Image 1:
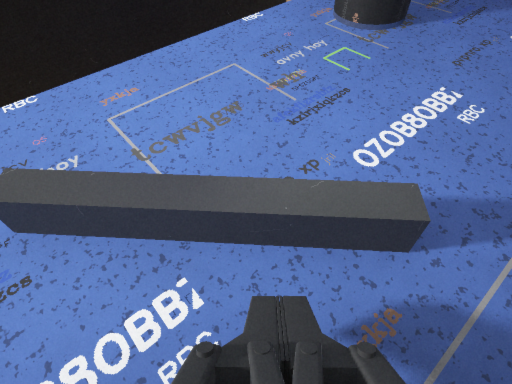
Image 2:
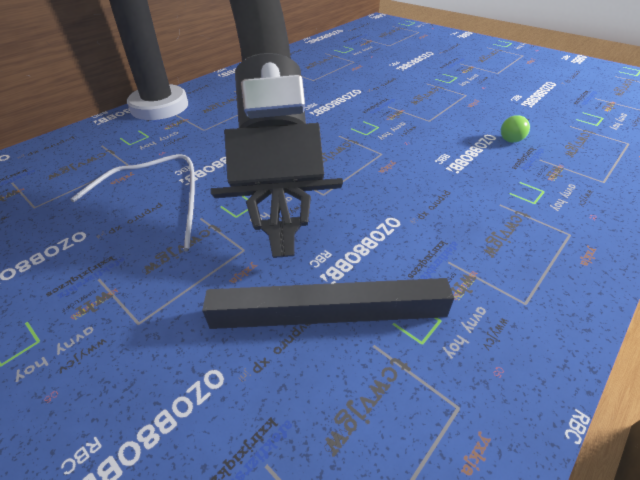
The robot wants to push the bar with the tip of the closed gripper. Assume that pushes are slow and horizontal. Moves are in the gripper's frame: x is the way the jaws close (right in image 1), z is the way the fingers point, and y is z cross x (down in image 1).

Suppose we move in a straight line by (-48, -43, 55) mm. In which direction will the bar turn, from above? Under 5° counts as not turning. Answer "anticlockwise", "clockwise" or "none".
none

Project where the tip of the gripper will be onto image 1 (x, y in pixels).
(179, 176)

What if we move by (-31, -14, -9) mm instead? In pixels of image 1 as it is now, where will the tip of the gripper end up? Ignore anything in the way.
(187, 291)

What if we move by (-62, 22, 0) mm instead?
(117, 366)
